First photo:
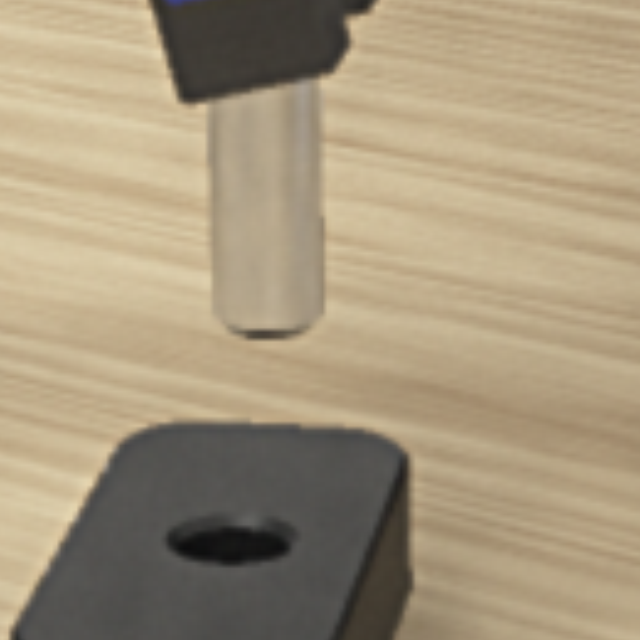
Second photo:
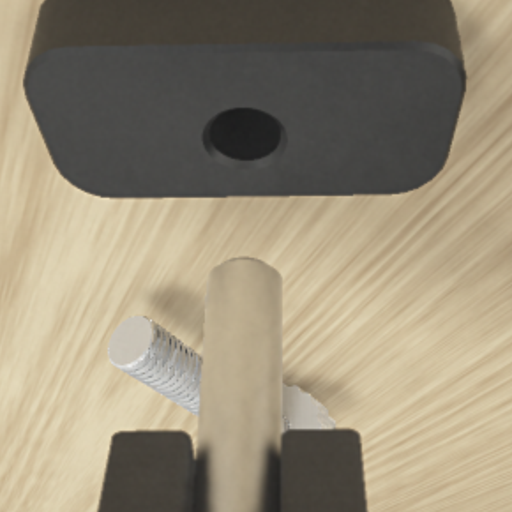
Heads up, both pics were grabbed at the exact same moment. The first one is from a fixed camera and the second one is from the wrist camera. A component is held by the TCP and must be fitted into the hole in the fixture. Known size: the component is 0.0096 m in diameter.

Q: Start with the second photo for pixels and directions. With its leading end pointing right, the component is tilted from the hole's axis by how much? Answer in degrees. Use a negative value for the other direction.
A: 1

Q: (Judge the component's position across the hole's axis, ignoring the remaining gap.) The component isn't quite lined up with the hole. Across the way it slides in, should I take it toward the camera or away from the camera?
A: toward

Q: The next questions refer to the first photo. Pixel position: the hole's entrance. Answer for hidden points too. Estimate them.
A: (232,539)

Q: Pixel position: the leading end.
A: (268,326)

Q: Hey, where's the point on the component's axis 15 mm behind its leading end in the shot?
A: (265,156)

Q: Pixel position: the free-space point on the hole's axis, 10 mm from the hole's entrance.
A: (229,428)

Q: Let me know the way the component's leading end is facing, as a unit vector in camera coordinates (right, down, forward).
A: [0.04, 0.97, 0.23]

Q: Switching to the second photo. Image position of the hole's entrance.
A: (245,140)

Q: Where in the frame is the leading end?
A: (245,273)

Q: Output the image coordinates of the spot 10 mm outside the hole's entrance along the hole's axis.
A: (243,197)

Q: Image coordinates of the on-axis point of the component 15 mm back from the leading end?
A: (241,378)

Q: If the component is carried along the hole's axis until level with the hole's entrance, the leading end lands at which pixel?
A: (248,158)

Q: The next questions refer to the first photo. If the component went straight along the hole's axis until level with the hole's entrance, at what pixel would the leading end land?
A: (274,540)
